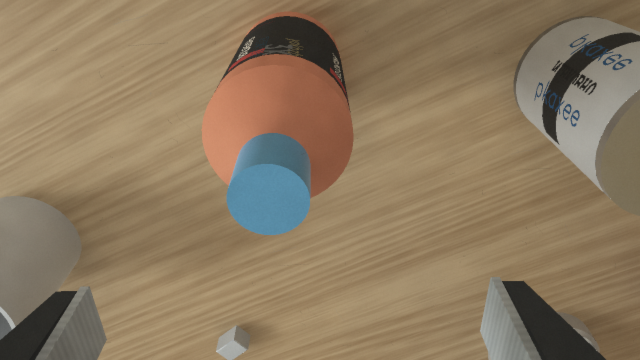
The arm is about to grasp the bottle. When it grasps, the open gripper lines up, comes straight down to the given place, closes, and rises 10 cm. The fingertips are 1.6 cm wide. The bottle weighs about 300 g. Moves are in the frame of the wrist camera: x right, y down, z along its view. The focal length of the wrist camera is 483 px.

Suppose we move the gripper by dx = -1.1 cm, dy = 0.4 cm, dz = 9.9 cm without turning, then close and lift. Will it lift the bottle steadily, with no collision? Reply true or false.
false

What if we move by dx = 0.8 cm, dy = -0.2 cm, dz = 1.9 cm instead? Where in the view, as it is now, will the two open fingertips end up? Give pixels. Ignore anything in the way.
(164, 285) and (491, 278)
